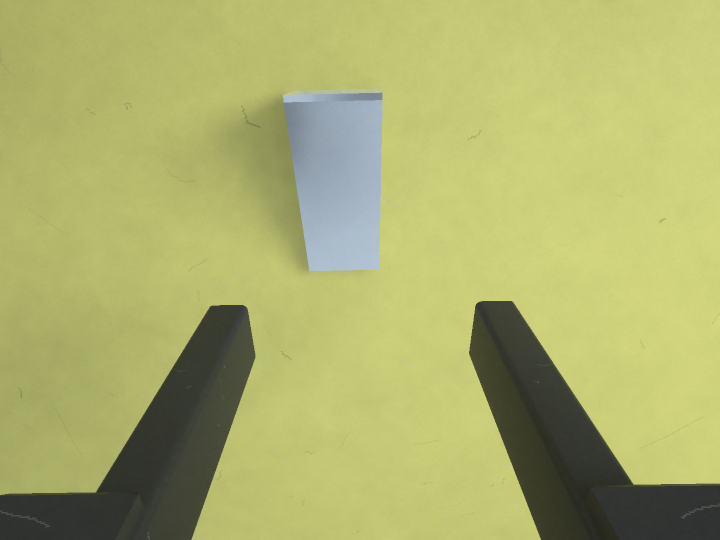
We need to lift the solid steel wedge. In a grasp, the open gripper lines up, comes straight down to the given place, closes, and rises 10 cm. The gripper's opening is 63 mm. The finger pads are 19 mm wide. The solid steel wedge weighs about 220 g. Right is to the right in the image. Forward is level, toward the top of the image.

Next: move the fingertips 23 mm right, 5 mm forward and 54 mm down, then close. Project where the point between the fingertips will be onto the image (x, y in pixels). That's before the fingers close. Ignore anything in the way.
[417, 242]

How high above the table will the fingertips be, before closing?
5 mm

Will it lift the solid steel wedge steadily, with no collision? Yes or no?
No

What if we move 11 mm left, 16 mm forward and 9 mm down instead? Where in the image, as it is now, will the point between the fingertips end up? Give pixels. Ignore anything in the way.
[322, 269]
